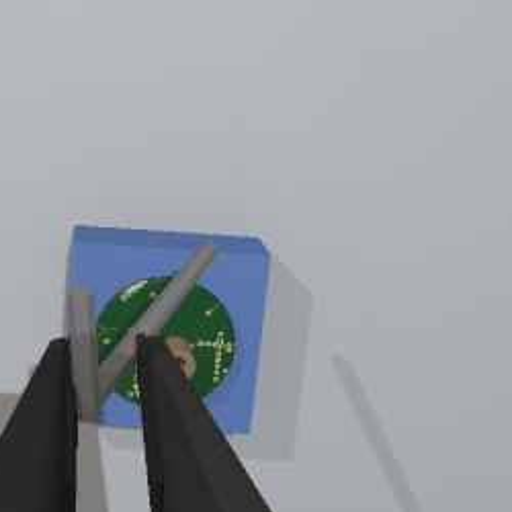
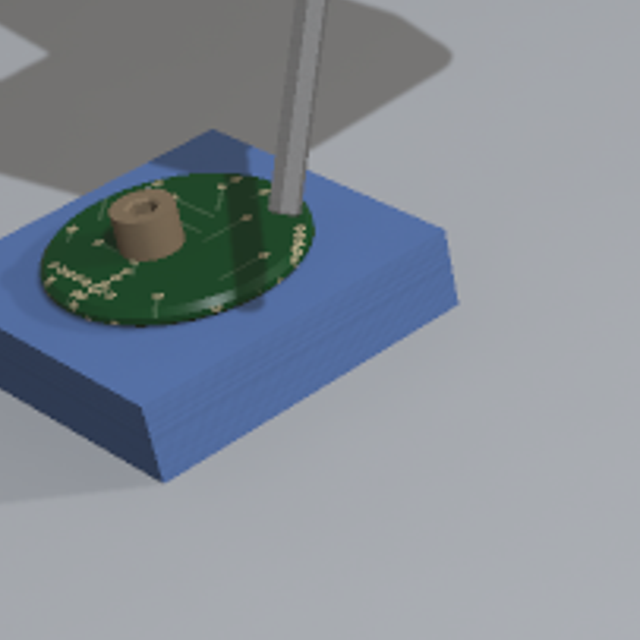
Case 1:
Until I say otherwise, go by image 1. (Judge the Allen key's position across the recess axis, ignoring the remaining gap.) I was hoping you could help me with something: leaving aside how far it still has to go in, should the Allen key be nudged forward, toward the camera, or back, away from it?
back

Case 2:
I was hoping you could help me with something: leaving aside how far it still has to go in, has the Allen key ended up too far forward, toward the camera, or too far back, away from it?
forward

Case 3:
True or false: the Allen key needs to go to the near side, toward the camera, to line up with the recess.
False

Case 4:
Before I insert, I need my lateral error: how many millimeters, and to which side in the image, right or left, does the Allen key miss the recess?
15.9 mm, right

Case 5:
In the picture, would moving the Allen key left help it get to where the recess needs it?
Yes

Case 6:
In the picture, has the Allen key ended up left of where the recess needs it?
No

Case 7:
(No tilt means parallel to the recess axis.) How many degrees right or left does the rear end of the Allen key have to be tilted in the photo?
30° right.

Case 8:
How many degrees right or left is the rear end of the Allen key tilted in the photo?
30° left.

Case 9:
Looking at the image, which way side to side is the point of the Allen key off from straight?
Right
